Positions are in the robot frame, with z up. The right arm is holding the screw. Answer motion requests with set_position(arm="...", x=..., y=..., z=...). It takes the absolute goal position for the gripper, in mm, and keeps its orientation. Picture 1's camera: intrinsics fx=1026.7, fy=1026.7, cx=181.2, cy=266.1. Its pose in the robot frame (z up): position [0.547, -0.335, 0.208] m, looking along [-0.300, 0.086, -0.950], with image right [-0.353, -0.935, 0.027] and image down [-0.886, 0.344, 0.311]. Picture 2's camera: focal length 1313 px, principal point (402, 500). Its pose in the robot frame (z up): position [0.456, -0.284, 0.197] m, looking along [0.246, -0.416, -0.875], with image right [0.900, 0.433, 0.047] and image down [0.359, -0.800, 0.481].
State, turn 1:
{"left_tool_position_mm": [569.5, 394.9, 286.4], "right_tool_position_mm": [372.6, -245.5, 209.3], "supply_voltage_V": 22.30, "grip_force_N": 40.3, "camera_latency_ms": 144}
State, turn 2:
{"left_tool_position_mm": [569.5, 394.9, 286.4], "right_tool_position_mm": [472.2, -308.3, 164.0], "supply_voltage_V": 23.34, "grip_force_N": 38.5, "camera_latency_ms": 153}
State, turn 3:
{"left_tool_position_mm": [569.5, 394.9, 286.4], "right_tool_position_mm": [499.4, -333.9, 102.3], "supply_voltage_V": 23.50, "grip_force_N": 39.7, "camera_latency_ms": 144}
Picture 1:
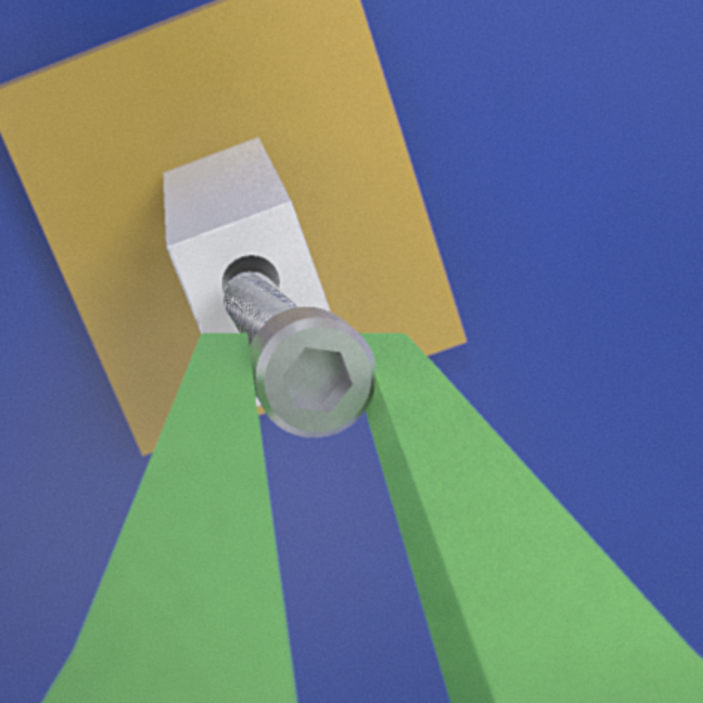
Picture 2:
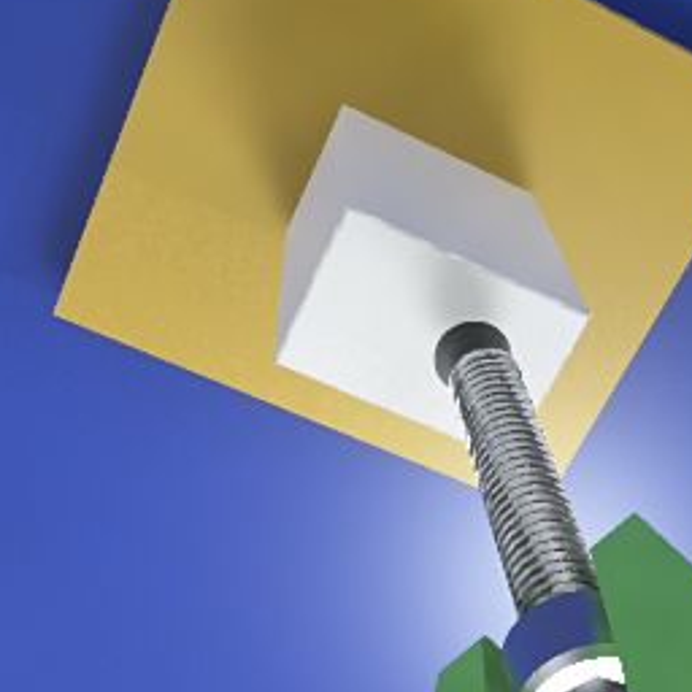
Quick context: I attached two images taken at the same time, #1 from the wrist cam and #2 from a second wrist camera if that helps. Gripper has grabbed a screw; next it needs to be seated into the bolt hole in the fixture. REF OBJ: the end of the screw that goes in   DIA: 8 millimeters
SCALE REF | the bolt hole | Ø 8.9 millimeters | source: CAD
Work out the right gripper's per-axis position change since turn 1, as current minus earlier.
[126.8, -88.4, -107.0]
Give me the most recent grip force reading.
39.7 N
